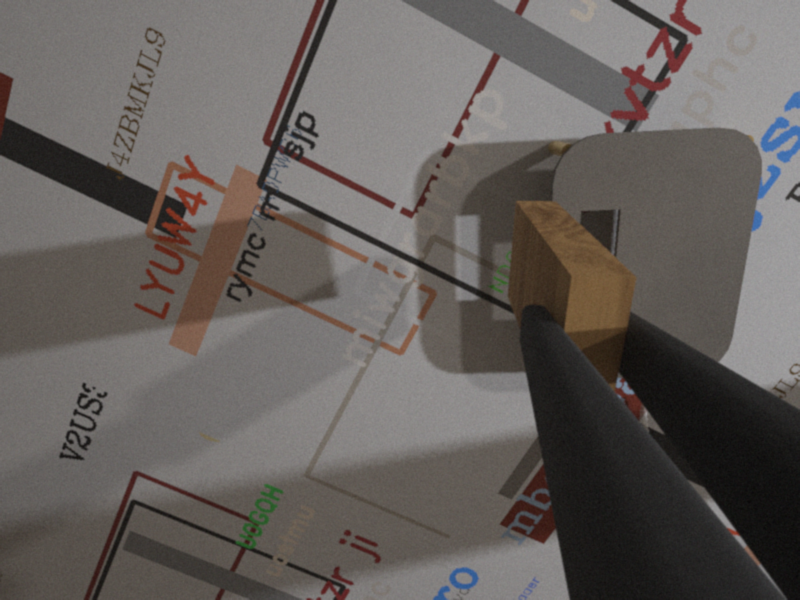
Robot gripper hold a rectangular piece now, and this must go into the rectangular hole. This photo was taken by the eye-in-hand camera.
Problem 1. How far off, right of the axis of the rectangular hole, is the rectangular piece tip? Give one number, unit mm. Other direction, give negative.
-27.9
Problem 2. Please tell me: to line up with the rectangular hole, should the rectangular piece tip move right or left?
Right
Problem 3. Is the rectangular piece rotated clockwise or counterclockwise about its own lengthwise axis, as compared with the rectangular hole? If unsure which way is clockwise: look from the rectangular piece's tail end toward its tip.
Clockwise
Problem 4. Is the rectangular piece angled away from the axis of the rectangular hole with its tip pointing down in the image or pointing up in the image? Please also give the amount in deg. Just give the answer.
Up, 3 degrees
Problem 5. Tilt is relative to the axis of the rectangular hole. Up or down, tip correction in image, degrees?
Down 3°
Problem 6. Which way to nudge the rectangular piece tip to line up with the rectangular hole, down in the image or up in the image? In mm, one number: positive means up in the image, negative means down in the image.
-6.0
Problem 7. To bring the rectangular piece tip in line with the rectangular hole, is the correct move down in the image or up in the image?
Down
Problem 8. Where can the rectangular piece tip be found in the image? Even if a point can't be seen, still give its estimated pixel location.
(530, 250)
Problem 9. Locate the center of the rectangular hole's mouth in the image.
(597, 257)
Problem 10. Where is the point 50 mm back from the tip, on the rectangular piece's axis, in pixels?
(566, 308)
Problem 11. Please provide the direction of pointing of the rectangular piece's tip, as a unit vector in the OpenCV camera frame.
[0.05, -0.39, 0.92]
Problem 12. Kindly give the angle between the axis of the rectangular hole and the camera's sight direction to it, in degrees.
24 degrees
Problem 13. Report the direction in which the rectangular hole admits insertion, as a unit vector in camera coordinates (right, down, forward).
[0.04, -0.34, 0.94]
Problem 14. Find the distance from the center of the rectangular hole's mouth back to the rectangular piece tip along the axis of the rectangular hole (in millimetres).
13.9 mm
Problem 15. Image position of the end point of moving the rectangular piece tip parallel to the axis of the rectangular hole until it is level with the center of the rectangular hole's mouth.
(523, 241)
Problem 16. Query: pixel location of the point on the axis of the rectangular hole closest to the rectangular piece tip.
(609, 267)
